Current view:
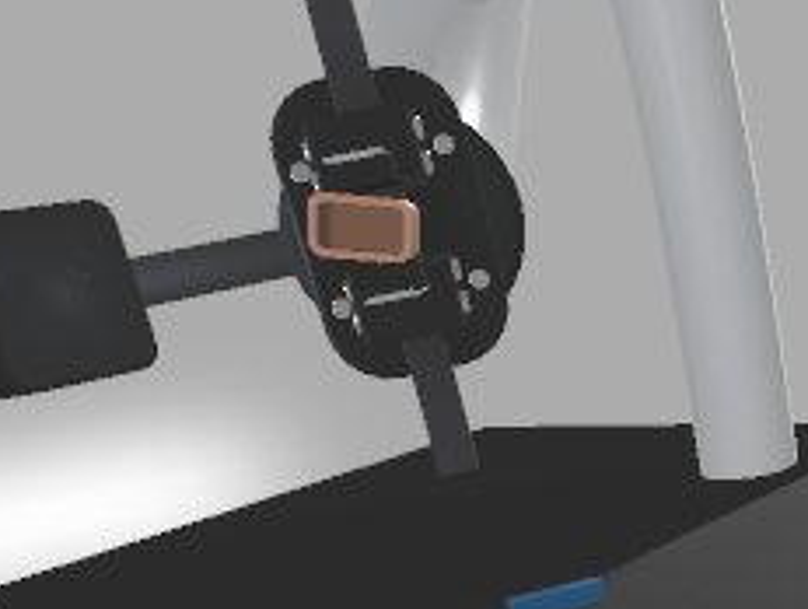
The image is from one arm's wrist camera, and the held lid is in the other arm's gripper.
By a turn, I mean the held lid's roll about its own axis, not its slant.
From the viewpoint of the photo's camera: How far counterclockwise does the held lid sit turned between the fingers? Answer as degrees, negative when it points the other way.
-16

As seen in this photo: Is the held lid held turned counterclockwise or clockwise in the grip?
clockwise
